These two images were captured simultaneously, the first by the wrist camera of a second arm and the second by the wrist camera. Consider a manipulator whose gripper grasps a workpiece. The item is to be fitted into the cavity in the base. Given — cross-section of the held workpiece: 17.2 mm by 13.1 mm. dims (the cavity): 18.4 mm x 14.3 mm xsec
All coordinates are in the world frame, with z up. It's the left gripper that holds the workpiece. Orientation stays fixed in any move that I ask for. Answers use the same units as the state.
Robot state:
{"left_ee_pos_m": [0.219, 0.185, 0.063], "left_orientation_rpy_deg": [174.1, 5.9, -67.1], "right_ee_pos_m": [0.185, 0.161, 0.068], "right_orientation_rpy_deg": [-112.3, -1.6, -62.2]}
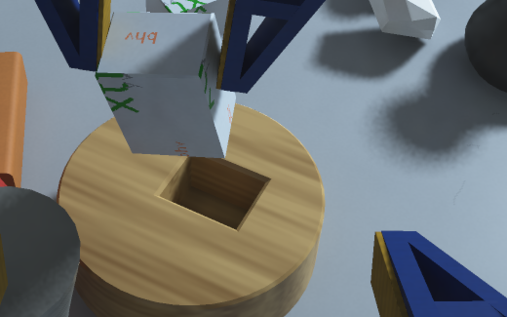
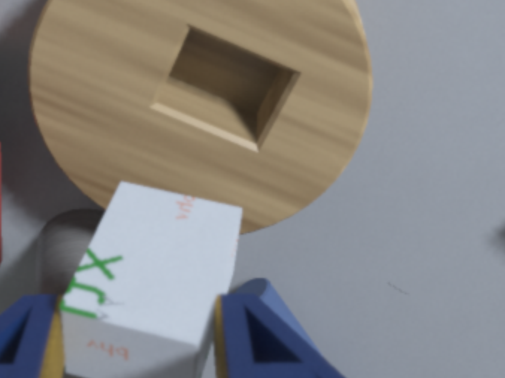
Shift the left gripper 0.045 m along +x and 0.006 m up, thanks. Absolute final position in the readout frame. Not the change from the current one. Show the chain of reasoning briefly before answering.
Now at [0.219, 0.185, 0.063]
Move by [0.045, 0.000, 0.006]
x: 0.219 + 0.045 = 0.264
y: 0.185 + 0.000 = 0.185
z: 0.063 + 0.006 = 0.069
Answer: [0.264, 0.185, 0.069]
